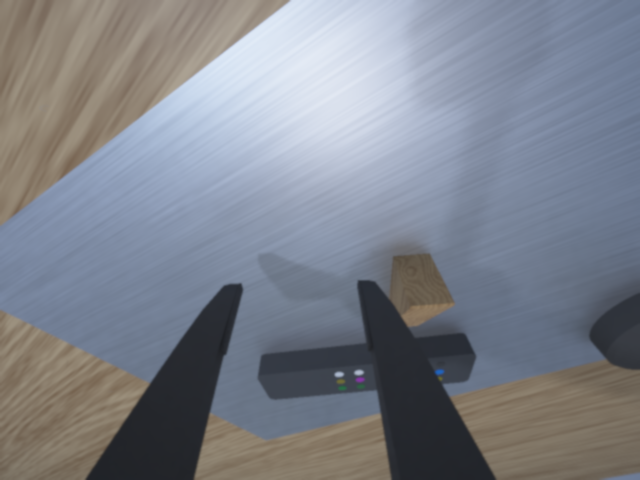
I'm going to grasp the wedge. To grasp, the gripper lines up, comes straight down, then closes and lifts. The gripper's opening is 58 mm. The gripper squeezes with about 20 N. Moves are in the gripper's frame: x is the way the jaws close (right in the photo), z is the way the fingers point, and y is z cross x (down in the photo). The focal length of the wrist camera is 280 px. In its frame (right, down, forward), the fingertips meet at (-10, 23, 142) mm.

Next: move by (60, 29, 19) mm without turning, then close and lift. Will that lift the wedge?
Yes.
